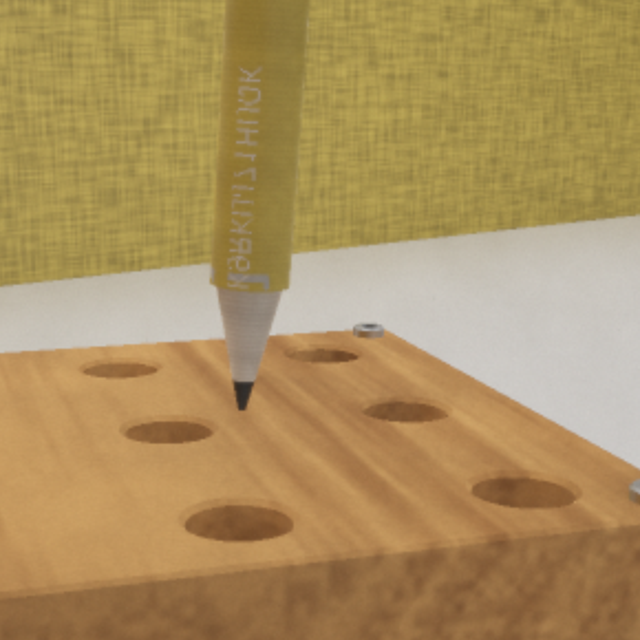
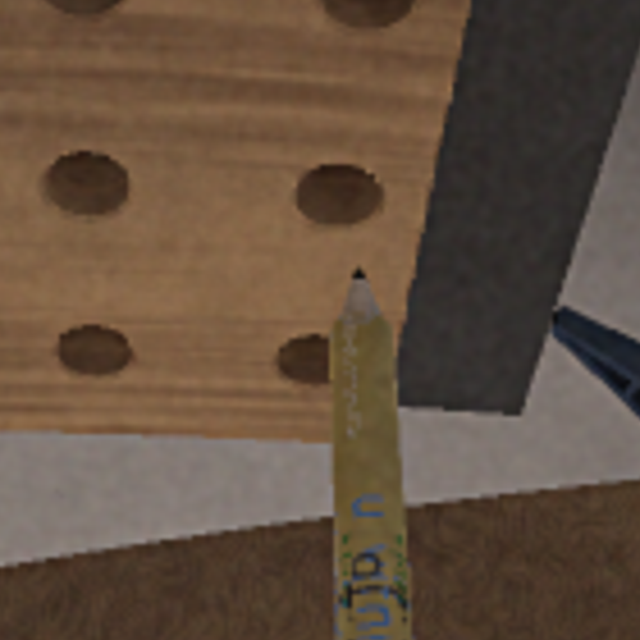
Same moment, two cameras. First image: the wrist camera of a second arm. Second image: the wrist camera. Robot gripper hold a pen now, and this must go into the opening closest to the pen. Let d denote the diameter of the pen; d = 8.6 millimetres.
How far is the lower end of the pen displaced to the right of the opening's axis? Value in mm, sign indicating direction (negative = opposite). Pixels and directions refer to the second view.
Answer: +3.0
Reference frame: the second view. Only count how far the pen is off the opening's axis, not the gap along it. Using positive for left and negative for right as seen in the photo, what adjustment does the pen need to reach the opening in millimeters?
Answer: +3.0 mm
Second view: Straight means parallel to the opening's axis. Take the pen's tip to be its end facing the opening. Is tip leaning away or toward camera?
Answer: away
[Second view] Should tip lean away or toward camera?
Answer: toward
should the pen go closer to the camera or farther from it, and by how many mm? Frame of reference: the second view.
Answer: closer to the camera, 0.9 mm
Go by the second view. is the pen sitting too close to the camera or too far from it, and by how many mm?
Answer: too far from the camera, 0.9 mm
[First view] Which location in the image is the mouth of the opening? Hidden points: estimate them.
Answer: [239, 518]
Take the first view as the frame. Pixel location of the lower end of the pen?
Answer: [241, 409]
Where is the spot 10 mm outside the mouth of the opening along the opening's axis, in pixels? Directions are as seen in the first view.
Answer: [239, 436]
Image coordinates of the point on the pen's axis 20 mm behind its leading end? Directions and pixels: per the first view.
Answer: [253, 229]
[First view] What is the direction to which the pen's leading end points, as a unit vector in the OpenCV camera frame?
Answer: [-0.06, 0.96, 0.28]
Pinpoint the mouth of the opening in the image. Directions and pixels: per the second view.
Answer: [337, 199]
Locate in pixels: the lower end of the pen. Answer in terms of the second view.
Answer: [358, 268]
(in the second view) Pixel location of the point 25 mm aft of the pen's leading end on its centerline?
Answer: [363, 392]
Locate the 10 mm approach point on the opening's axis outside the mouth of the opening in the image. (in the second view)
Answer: [337, 244]
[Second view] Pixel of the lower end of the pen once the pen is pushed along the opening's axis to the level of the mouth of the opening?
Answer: [357, 203]
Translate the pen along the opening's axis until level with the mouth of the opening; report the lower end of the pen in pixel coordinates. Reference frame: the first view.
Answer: [241, 528]
